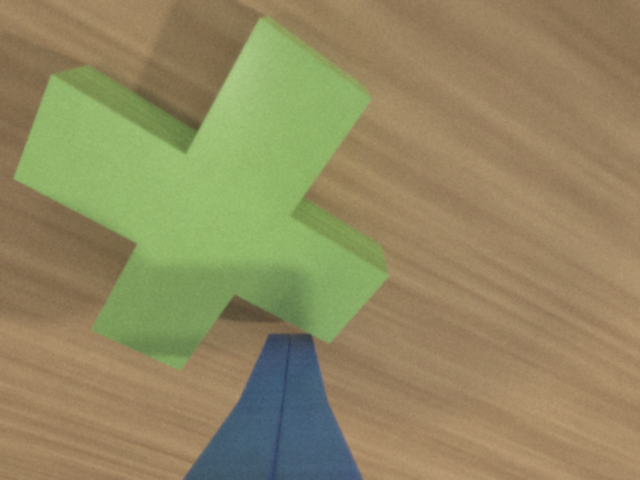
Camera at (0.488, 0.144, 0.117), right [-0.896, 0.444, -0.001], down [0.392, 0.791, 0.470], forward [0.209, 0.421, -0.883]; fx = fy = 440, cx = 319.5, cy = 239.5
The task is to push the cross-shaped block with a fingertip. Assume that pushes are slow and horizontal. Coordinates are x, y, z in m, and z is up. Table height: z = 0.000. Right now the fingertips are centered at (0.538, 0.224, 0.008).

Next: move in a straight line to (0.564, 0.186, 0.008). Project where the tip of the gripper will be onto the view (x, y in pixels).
(150, 279)

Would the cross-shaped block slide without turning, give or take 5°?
No

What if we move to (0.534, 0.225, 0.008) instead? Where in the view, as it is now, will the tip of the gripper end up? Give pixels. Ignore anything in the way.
(303, 337)

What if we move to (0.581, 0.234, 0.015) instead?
(190, 419)

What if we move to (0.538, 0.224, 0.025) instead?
(287, 380)
